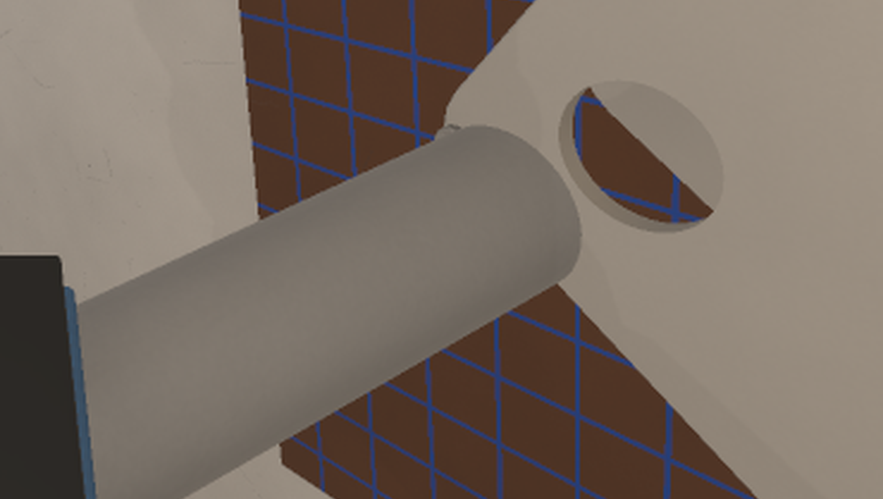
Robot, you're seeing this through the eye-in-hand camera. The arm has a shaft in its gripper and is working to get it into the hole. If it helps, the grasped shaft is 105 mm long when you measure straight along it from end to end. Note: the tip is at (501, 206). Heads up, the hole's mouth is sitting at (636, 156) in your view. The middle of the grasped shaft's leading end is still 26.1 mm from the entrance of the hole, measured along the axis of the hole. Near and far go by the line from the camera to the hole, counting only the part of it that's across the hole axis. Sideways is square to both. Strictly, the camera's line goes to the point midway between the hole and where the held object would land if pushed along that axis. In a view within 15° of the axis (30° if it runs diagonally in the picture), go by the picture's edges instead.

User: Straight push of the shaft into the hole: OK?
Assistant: Not yet. Tilt the shaft's rear end 3° toward the bottom of the picture, pivoting on its tip. Move the shaft 3.8 mm toward the bottom of the picture and 1.2 mm toward the viewer. Then guide it straight in.

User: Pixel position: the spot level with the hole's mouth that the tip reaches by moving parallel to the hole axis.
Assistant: (611, 138)

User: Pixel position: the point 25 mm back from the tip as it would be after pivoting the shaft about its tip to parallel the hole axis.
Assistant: (377, 283)
